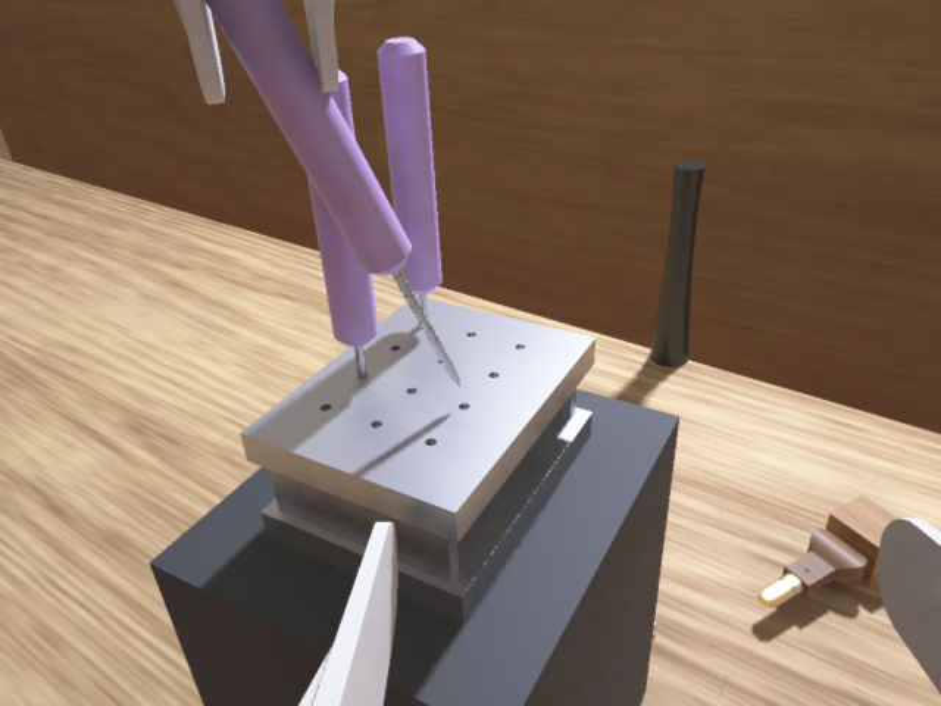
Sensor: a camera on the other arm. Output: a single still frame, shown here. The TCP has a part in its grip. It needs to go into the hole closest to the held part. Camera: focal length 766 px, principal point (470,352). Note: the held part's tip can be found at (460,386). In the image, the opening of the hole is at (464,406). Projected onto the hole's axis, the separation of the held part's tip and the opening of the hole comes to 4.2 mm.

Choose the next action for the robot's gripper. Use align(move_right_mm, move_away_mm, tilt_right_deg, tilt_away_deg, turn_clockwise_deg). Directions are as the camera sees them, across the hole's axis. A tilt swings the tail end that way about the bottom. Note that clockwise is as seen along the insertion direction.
align(0.5, -1.3, 21, 4, 0)
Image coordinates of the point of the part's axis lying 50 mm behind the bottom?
(340,173)
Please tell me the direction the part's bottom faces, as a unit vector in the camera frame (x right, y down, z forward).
[0.39, 0.74, 0.55]
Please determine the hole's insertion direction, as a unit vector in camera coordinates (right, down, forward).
[0.05, 0.85, 0.53]
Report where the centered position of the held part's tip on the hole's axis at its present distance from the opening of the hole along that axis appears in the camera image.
(463,389)
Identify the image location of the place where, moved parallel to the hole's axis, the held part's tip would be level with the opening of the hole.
(461,403)
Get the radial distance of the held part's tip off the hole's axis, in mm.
1 mm
